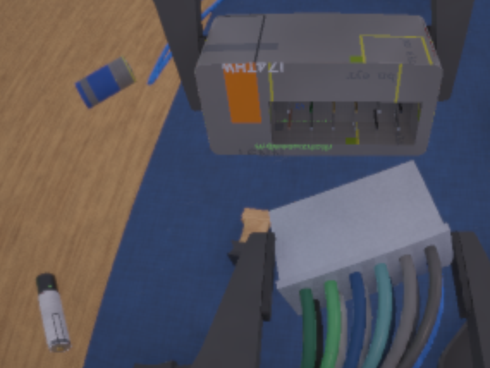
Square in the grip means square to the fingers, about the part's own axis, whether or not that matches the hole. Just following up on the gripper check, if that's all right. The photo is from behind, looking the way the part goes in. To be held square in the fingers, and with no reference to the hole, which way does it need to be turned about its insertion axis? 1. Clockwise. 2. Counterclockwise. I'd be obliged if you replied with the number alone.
1
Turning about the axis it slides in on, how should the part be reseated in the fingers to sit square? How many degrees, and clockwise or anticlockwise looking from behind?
17 degrees clockwise
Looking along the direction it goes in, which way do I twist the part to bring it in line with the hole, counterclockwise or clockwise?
Twist it 17° clockwise.
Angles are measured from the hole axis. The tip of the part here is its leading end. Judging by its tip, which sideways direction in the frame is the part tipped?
Left
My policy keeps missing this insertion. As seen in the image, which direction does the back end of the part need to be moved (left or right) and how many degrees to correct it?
Left, 11 degrees
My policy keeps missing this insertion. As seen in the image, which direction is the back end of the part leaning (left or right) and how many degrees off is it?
Right, 11 degrees
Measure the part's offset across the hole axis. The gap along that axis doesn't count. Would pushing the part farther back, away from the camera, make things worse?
Yes
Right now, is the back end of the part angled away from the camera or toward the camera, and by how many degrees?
Toward the camera, 2 degrees
